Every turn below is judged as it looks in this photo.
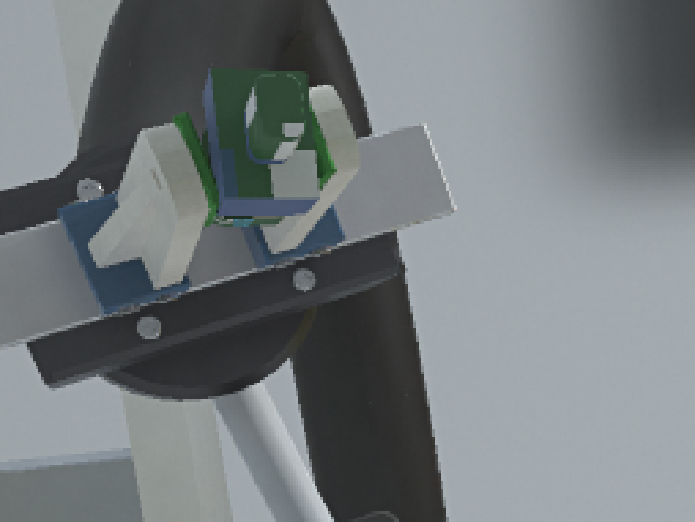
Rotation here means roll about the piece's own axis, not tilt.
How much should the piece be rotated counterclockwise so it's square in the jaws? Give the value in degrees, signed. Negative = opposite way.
16
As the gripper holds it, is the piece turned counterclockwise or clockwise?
Clockwise
